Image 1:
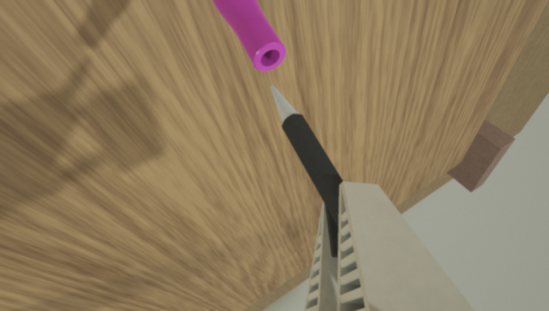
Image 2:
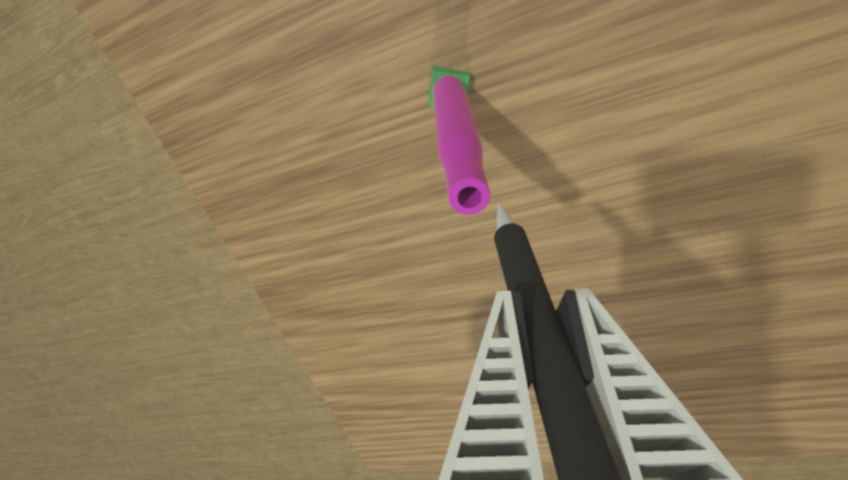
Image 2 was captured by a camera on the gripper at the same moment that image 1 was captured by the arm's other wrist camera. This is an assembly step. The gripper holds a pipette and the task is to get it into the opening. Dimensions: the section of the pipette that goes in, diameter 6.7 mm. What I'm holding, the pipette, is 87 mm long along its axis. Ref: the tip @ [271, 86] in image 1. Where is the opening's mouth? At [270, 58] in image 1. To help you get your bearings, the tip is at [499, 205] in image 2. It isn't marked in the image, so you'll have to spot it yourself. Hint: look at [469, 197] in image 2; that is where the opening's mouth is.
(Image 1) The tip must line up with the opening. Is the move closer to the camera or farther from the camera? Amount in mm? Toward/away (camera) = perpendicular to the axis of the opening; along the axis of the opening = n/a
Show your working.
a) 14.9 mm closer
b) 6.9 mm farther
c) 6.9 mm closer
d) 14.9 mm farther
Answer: Image 1: tip at [271, 86], opening at [270, 58]
Image 2: tip at [499, 205], opening at [469, 197]
Let g be the gap along the axis, d the offset away from image 1's camera, and s the offset to the right in image 1
s ≈ -4.8 mm
In image 1 it looks 8.8 mm out along the axis: 0.76 g + 0.65 d + 0.02 s = 8.8
In image 2 it looks 8.3 mm across the axis (right is positive): 0.92 d - 0.4 s = 8.3
Solving: g = 5.8 mm, d = 6.9 mm
Final answer: c
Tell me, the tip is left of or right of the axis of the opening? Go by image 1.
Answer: Left
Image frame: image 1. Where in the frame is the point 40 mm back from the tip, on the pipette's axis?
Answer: [324, 176]
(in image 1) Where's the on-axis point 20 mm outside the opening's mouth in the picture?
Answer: [294, 98]
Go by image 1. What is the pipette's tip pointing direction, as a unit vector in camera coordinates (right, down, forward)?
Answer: [-0.43, -0.80, 0.42]
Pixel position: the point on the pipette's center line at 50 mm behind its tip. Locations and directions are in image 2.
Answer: [537, 321]
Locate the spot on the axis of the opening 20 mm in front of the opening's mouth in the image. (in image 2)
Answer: [476, 232]
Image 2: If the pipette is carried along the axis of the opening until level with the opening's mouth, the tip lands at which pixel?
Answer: [496, 196]
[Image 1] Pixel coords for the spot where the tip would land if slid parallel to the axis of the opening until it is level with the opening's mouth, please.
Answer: [265, 75]
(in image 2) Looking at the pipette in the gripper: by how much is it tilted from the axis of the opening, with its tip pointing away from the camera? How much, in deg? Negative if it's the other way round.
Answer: +1
